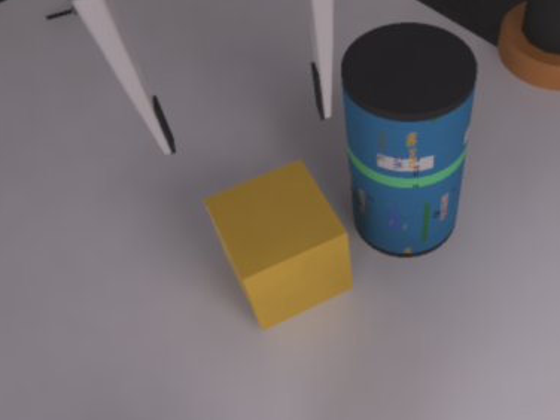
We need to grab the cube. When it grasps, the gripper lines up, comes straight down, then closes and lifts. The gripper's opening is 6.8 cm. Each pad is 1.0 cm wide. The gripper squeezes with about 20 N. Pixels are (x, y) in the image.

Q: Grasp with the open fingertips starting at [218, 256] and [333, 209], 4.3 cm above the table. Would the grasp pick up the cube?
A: Yes
